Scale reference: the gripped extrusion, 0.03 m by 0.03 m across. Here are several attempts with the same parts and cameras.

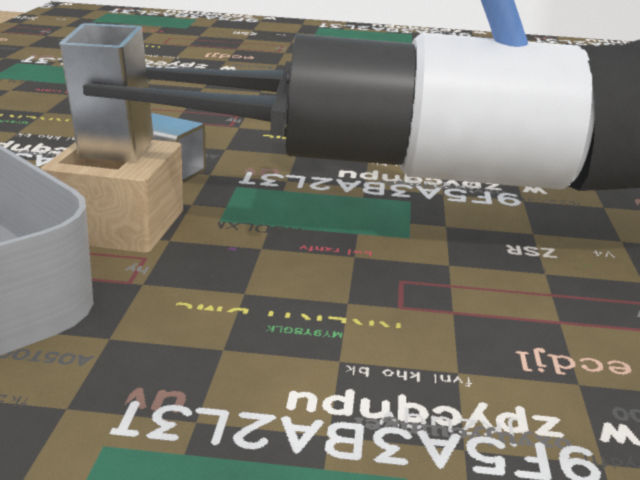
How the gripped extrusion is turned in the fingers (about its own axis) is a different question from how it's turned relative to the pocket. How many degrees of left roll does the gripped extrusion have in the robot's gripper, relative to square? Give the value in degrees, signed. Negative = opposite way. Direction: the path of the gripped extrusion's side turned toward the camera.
6
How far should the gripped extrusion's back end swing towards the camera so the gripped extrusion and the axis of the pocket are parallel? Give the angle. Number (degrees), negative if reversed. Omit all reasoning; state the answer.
-6

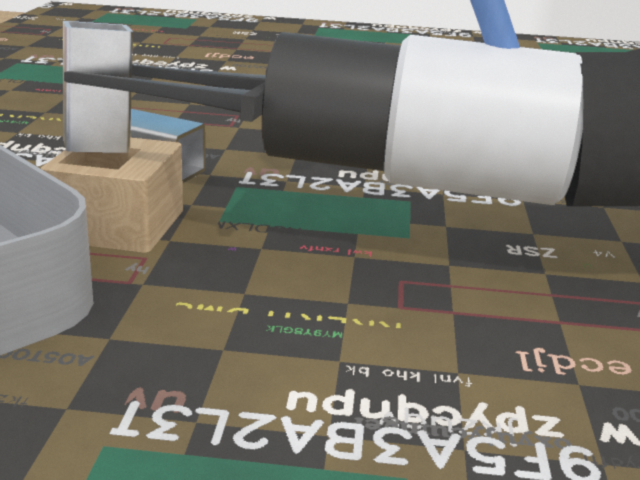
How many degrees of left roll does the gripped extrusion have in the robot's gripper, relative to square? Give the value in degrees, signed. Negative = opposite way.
-28
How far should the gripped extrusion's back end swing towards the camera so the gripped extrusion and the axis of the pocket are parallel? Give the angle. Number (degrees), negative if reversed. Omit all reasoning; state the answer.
6

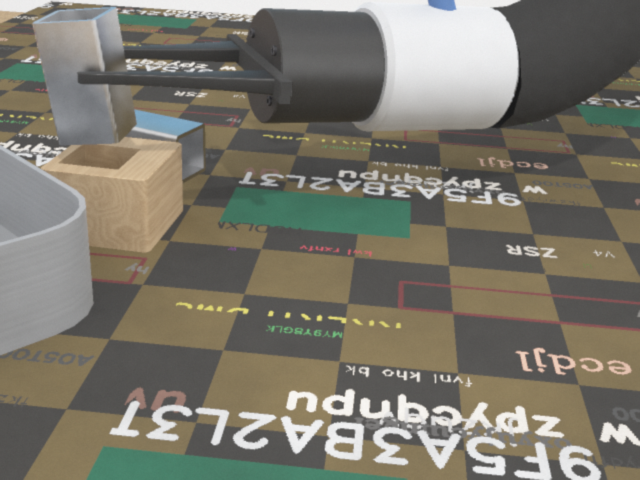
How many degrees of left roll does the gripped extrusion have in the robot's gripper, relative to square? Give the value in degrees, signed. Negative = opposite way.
29
